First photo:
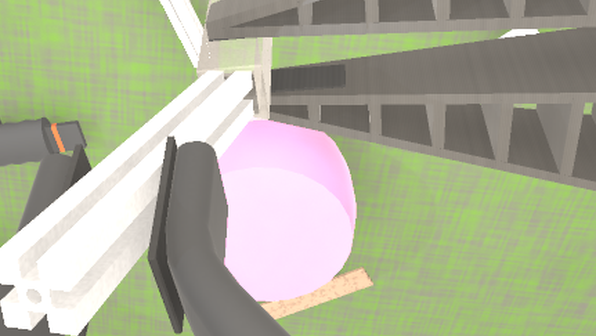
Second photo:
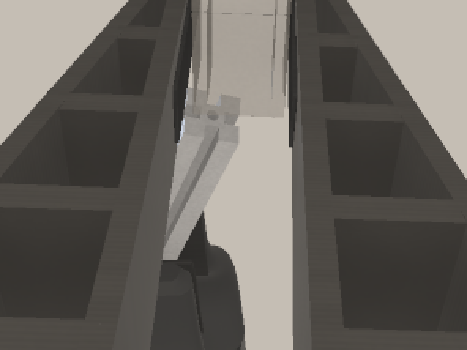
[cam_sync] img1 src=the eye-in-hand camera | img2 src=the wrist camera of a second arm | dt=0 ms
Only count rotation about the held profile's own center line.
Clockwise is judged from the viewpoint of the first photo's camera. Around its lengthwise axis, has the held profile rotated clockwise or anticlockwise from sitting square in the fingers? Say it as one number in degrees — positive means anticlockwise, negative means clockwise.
-4
